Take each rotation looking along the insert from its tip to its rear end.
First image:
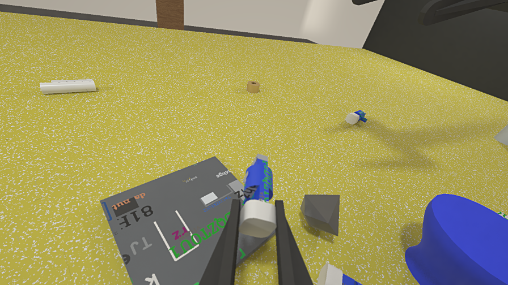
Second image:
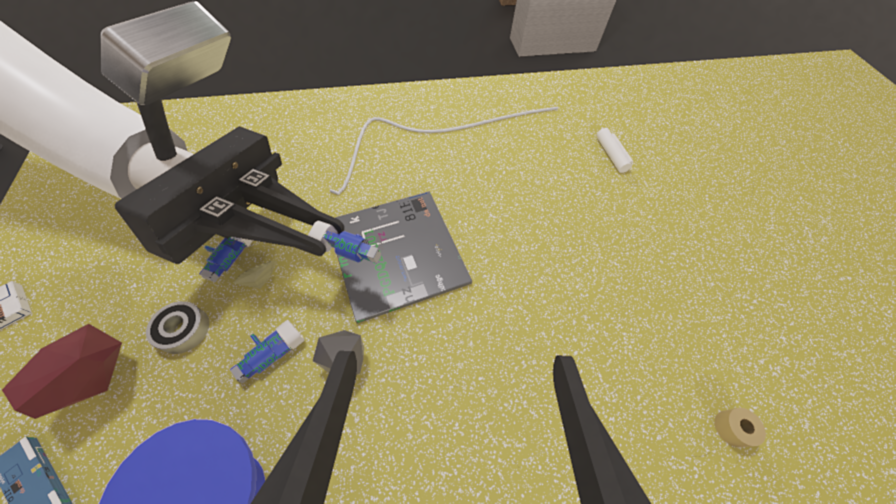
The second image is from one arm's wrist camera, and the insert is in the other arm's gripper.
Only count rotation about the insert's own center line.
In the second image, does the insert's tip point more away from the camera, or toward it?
Toward
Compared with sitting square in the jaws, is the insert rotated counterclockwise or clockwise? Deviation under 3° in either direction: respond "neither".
Counterclockwise
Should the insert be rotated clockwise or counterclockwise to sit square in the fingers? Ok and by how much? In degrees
21° clockwise
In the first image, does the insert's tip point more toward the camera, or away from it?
Away
